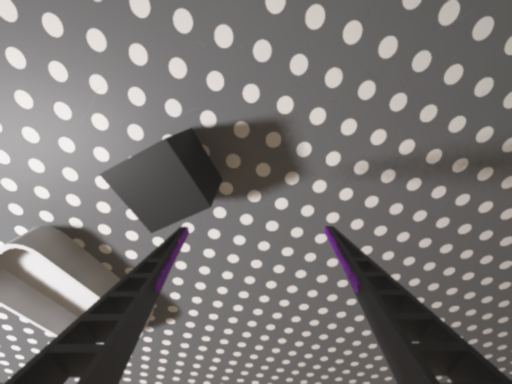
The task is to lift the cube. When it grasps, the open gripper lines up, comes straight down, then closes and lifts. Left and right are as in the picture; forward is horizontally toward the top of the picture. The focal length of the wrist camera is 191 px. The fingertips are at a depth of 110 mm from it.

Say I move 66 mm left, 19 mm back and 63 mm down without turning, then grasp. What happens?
It slips out as the fingers close.

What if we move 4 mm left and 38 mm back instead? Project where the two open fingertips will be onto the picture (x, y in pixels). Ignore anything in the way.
(191, 277) and (309, 276)

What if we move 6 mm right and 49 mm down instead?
(215, 192) and (312, 192)

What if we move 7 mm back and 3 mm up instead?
(188, 243) and (324, 242)

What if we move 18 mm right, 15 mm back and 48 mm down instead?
(231, 209) and (325, 209)

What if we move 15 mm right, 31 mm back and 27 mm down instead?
(225, 241) and (327, 241)

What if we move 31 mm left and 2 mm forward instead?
(134, 227) and (271, 226)

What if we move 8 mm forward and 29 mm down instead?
(200, 194) and (312, 194)

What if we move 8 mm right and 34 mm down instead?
(214, 201) and (320, 200)
